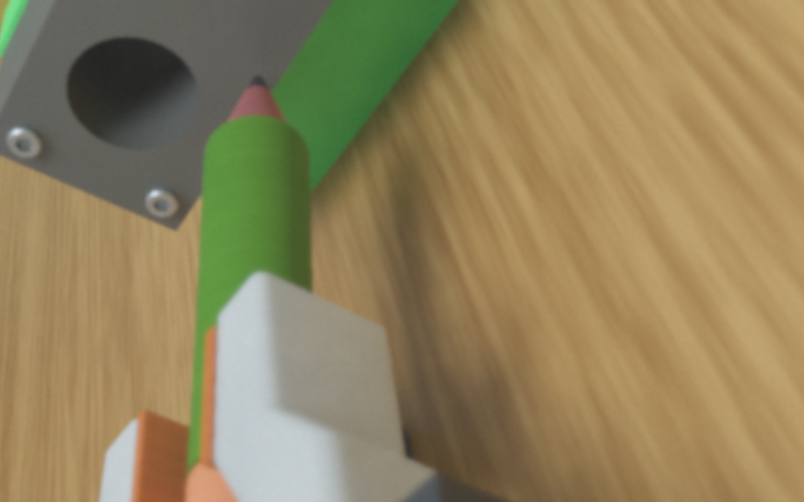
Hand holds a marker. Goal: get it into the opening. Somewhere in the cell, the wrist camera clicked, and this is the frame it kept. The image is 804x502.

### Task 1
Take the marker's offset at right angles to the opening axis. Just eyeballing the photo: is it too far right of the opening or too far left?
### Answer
It's too far right.
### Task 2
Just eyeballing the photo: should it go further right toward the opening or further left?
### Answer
It should go further left.
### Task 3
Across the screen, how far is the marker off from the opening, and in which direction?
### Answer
19.7 mm to the right
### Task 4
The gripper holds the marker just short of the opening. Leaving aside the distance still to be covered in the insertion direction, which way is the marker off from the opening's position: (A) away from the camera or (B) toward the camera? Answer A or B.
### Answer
B
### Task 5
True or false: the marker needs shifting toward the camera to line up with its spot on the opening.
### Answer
False
